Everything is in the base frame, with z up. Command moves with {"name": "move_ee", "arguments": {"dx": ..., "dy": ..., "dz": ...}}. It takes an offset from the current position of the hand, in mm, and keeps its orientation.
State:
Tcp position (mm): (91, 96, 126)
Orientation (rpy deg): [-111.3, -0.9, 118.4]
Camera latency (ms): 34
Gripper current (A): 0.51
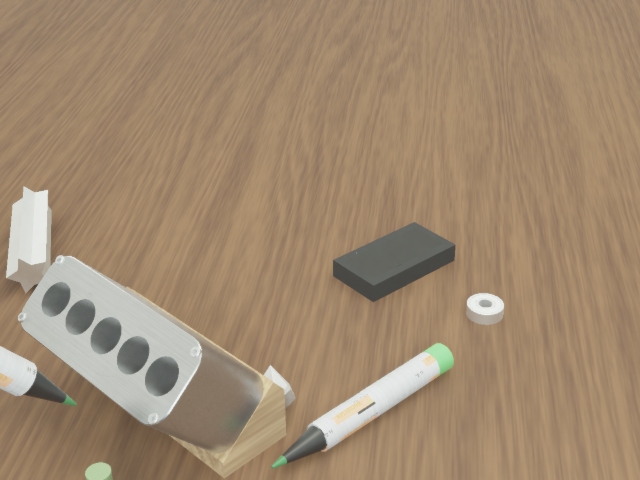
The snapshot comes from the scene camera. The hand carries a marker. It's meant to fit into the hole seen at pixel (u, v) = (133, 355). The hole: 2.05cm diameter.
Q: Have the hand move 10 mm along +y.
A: {"name": "move_ee", "arguments": {"dx": 0, "dy": 10, "dz": 0}}
